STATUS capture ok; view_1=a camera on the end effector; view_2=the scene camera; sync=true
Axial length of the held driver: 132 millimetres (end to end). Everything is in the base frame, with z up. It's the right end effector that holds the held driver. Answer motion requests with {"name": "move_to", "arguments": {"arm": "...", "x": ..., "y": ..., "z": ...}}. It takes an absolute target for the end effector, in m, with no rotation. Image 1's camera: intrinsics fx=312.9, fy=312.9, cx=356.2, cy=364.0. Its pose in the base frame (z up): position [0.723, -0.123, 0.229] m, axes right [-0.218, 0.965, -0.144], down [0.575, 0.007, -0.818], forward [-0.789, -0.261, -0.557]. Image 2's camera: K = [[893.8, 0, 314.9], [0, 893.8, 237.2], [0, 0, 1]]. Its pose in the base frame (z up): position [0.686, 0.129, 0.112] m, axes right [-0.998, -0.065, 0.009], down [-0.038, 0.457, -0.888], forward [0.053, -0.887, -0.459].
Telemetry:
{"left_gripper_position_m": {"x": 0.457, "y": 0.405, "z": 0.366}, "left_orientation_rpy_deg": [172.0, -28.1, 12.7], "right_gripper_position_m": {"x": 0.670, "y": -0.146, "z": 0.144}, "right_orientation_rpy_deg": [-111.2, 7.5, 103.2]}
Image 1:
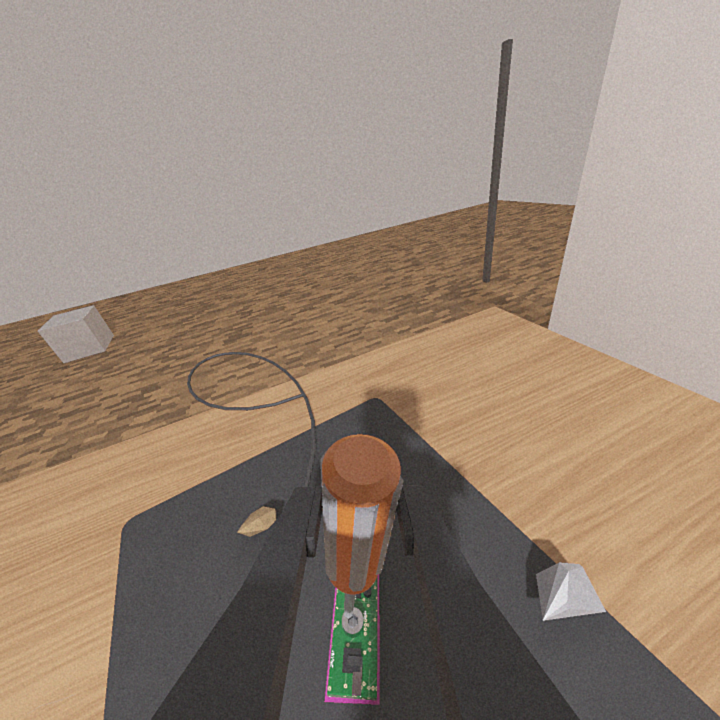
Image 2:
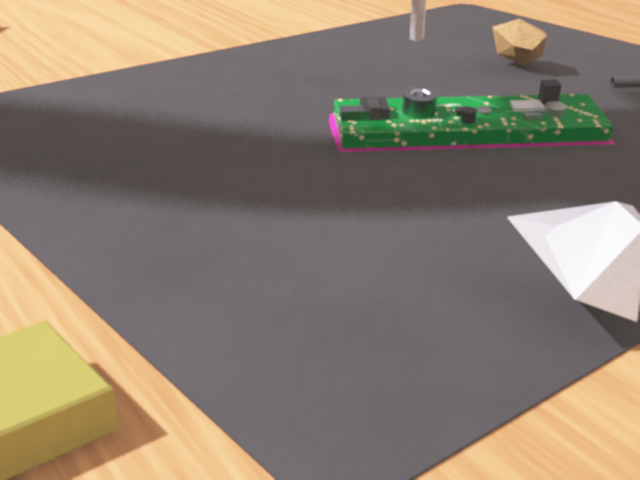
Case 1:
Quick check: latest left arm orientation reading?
[172.0, -28.1, 12.7]
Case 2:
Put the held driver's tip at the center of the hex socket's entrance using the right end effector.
{"name": "move_to", "arguments": {"arm": "right", "x": 0.668, "y": -0.147, "z": 0.125}}
